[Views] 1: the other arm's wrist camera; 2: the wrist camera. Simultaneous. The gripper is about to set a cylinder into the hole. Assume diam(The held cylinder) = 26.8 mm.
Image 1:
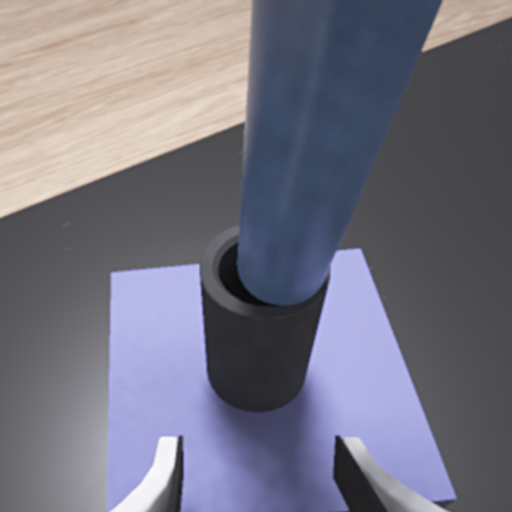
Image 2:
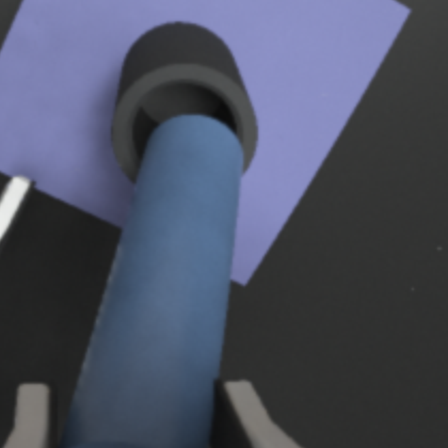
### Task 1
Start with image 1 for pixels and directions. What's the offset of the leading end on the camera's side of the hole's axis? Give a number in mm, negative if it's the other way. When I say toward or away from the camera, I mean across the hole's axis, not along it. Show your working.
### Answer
Image 1: leading end at [282, 264], hole at [264, 266]
Image 2: leading end at [194, 157], hole at [184, 135]
Let g be the gap along the axis, d the offset away from image 1's camera, and s the offset to the right in image 1
s ≈ 5.2 mm
In image 1 it looks 0.9 mm out along the axis: 0.68 g + 0.73 d - 0.02 s = 0.9
In image 2 it looks 6.1 mm out along the axis: 0.32 g - 0.65 d + 0.69 s = 6.1
Solving: g = 3.7 mm, d = -2.1 mm
Final answer: 2.1
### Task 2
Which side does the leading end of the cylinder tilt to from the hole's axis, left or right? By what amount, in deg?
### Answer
2 deg left
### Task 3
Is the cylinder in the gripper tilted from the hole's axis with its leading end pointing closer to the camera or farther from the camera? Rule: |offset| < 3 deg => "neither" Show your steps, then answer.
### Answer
If it were straight, the cylinder would be seen about 43° from end-on
It's seen about 29° from end-on
Its back end leans 43 - 29 = 14° closer to the camera, so its leading end points farther from the camera
Final answer: farther
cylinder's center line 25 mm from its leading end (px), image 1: [292, 217]
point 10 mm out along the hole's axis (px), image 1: [266, 242]
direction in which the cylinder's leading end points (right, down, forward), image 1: [0.03, 0.35, 0.94]
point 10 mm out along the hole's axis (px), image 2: [185, 148]
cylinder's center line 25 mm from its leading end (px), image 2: [183, 212]
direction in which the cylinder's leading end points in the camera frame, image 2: [0.24, -0.60, 0.76]
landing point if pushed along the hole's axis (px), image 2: [193, 152]
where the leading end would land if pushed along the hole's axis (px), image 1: [281, 272]
